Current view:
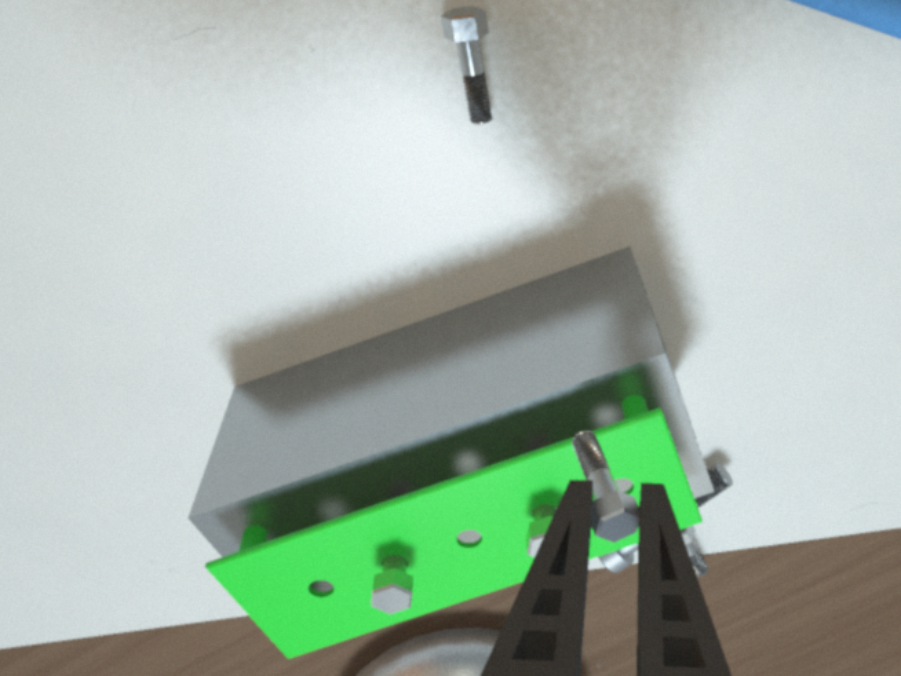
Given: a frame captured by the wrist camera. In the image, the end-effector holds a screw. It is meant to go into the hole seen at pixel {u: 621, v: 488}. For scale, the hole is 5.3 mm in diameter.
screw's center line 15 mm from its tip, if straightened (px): (592, 492)
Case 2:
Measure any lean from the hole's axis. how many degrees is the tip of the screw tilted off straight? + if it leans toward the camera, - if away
+7°
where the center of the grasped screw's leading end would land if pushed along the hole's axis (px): (582, 431)
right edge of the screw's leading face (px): (595, 435)
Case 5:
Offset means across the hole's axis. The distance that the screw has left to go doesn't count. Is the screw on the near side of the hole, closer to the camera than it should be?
Yes
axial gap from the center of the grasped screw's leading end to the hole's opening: 2.6 mm
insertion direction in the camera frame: [-0.14, -0.58, 0.80]
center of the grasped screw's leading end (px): (583, 439)
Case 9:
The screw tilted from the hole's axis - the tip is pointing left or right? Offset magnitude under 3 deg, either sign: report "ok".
left
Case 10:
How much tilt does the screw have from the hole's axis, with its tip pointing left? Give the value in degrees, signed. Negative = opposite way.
9
